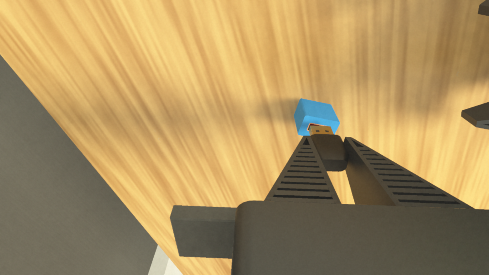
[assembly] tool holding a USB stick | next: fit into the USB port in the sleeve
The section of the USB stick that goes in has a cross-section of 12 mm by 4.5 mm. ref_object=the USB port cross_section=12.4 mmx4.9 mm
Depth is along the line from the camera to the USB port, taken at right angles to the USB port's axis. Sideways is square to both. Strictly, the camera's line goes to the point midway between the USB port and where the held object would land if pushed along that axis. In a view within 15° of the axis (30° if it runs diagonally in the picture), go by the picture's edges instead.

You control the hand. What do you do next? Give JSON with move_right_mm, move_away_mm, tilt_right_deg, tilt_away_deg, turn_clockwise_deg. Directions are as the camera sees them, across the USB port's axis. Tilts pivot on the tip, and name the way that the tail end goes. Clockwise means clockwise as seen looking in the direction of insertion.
{"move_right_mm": -0.5, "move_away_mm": 2.9, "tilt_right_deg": 0, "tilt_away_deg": 0, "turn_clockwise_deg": 11}

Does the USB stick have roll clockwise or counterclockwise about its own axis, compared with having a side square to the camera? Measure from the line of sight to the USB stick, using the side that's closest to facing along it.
clockwise

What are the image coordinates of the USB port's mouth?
(318, 128)

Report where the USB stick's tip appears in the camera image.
(319, 128)

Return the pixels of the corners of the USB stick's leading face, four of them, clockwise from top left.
(309, 125), (330, 125), (329, 132), (308, 131)

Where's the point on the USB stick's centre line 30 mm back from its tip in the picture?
(331, 163)

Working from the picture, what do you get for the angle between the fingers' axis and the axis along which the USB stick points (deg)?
0°

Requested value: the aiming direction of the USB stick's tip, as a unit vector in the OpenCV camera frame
[0.04, -0.59, 0.81]

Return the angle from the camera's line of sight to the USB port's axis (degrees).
36°

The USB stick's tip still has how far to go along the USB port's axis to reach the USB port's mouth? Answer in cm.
0.45 cm

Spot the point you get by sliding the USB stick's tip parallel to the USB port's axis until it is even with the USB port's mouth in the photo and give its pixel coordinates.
(318, 124)
